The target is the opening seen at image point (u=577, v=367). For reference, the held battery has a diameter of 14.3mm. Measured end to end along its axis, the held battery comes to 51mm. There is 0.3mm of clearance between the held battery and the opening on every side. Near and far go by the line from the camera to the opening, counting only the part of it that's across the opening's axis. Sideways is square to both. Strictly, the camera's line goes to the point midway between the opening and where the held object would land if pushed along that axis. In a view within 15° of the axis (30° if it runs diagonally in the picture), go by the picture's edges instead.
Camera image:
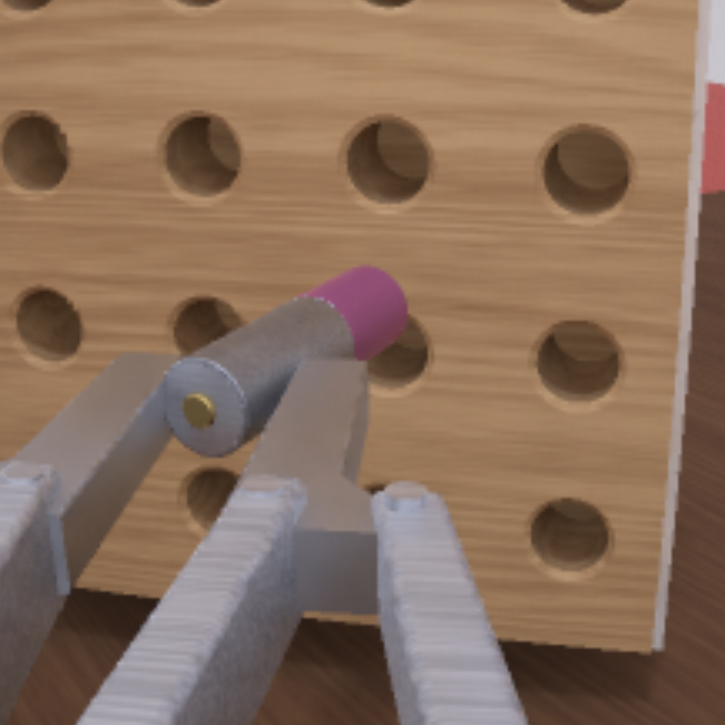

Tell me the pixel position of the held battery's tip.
(370, 307)
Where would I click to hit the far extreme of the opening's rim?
(558, 400)
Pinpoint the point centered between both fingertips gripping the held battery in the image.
(242, 388)
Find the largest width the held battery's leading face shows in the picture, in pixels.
86
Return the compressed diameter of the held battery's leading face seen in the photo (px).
73
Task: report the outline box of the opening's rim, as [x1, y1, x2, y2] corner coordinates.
[536, 327, 618, 406]
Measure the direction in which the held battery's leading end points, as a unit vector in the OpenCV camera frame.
[0.38, -0.33, 0.87]
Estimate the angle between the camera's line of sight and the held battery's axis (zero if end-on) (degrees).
32
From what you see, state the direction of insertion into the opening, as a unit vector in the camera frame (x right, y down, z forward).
[0.17, -0.36, 0.92]
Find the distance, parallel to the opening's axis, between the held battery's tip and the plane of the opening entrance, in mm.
16.4 mm
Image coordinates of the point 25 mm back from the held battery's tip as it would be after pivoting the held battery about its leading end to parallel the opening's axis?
(329, 357)
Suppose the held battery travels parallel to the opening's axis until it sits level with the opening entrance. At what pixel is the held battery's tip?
(392, 279)
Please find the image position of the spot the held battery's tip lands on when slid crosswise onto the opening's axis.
(567, 400)
